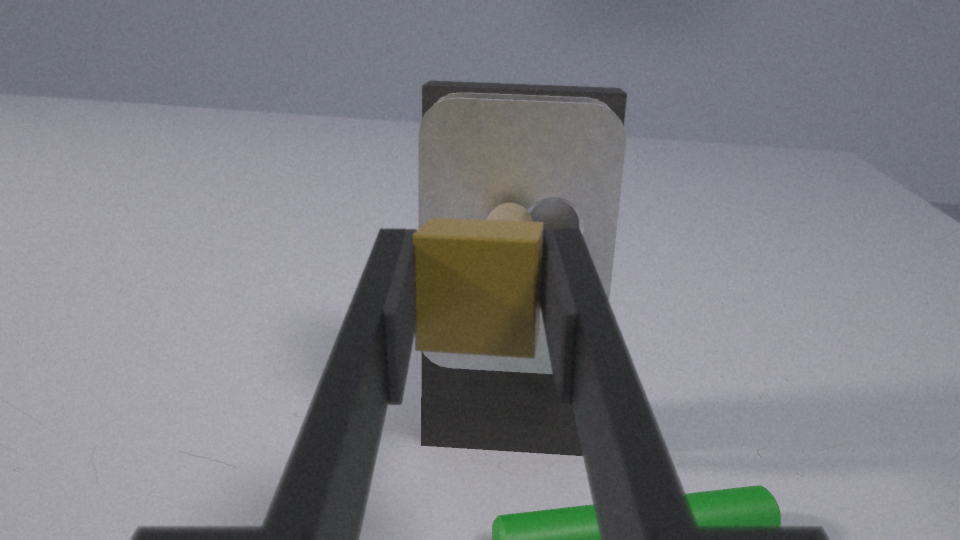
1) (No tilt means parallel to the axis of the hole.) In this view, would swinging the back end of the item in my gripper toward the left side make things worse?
Yes

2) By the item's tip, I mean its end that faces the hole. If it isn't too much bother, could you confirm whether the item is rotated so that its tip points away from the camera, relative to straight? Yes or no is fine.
Yes

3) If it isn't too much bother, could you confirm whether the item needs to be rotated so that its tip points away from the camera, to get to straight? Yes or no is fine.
No

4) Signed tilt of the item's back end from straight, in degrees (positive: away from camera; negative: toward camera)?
-4°

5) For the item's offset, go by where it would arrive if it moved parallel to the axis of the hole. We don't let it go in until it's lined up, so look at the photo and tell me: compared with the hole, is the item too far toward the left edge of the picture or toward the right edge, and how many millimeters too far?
Toward the left edge, 12.3 mm

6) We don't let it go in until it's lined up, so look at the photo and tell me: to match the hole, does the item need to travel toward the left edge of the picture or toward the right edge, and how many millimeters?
Toward the right edge, 12.3 mm

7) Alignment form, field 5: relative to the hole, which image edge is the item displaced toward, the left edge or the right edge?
Left edge

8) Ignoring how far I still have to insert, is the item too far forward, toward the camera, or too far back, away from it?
It's too far forward.

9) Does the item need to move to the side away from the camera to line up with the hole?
Yes
